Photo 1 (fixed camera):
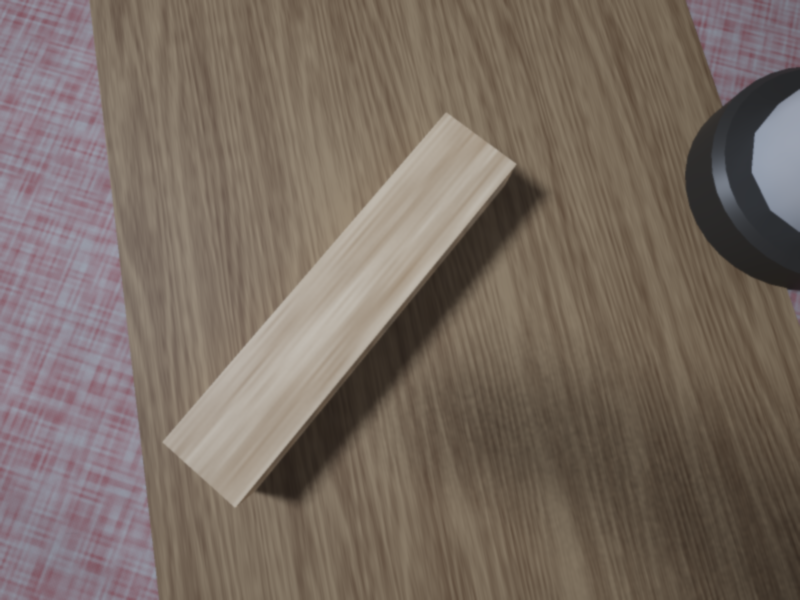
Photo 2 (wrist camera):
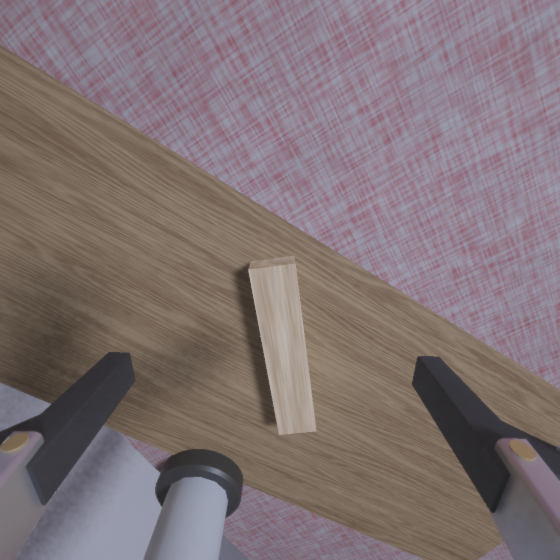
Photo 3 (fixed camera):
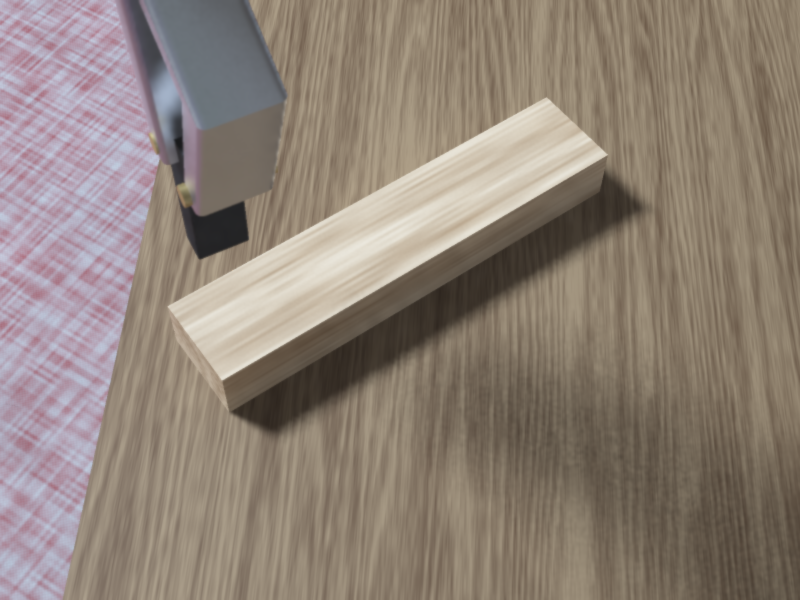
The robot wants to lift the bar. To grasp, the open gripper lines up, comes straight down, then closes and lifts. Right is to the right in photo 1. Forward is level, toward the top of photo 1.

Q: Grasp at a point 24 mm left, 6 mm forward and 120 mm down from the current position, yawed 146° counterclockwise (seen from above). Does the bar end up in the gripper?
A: No
